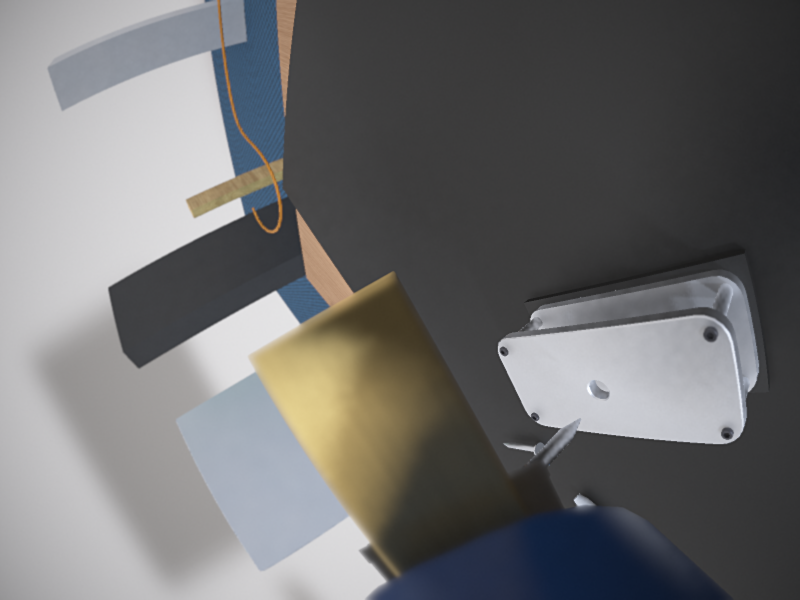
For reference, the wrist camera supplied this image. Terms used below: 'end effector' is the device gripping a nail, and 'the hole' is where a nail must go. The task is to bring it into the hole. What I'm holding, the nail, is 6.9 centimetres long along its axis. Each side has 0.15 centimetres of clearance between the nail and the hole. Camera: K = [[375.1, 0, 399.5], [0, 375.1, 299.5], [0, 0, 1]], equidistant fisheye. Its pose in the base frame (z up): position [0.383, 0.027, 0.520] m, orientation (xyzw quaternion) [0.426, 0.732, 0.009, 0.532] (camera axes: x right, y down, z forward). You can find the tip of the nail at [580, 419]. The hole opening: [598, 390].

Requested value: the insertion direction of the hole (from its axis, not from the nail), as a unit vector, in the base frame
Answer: [0.00, 0.00, -1.00]
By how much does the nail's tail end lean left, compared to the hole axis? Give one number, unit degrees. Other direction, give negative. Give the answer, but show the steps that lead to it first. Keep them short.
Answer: Tip at [580, 419]
10 mm back along its center line: [562, 438]
If it were straight, that would be at [563, 439]
The difference has a component of 0.9 px left
At about 3.1 px/mm, that's 0.9 / 3.1 = 0.3 mm
Its tail end leans asin(0.3 / 10) = 2° that way, so its tip points right
=> 2
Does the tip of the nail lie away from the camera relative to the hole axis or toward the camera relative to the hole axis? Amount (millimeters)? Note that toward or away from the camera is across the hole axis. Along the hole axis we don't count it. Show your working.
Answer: Tip at [580, 419], hole at [598, 390]
Gap along the axis ≈ 14.4 mm
Pushed straight in, it lands at [601, 391]
Its miss has a component of 1.2 px toward the camera
Scale that way ≈ 1.88 px/mm
Offset = 1.2 / 1.88 = 0.6 mm
=> toward, 0.6 mm
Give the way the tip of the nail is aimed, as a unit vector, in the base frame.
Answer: [-0.01, 0.03, -1.00]
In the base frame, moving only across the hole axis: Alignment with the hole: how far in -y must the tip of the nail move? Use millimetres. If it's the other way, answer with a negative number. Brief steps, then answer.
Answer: Move right ≈ -1.2 mm, along [-0.13, 0.99, 0.00]
Move away from the camera ≈ 0.6 mm, along [0.99, 0.13, 0.00]
y: -1.2 × 0.99 + 0.6 × 0.13 = -1.1 mm
=> 1.1
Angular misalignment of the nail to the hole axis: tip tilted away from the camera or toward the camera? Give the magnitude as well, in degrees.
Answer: 0°
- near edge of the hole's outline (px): [603, 384]
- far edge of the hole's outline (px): [593, 396]
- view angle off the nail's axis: 55°
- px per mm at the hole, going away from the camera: 1.9
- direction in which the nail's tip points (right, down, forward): [0.79, -0.45, 0.42]
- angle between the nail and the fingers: 65°
